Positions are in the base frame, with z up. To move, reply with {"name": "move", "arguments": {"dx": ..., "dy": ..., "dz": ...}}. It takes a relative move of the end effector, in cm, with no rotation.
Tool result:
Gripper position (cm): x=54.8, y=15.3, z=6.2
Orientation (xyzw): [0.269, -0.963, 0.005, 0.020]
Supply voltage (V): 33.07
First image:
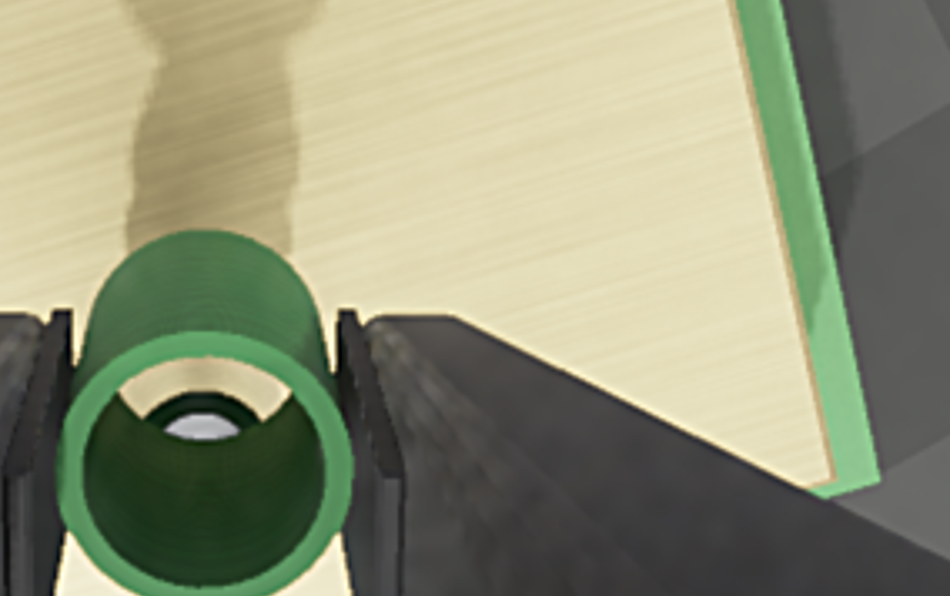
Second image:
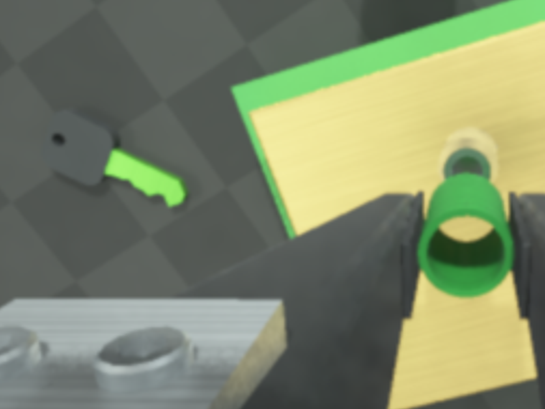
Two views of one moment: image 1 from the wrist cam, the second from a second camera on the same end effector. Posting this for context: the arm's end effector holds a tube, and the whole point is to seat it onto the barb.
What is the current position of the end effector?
x=54.8, y=15.3, z=6.2
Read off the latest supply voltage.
33.07 V
